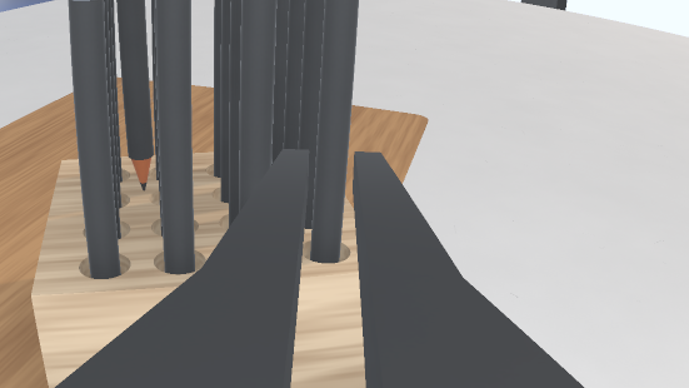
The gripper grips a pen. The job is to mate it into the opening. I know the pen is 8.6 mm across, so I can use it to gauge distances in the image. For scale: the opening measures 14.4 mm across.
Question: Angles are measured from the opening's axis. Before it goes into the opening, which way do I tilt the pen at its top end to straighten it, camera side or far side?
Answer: Far side

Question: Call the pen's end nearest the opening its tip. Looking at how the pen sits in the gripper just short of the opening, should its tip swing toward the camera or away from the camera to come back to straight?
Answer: Its tip should swing 3° toward the camera.

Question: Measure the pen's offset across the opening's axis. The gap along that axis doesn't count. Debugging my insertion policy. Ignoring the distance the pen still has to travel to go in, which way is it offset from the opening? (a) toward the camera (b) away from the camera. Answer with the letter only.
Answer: b

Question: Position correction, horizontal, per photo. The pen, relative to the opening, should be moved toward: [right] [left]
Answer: Right
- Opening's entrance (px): [171, 197]
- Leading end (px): [144, 190]
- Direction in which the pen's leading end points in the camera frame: [-0.02, 0.87, 0.50]
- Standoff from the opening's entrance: 0.9 mm
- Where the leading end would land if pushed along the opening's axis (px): [144, 192]
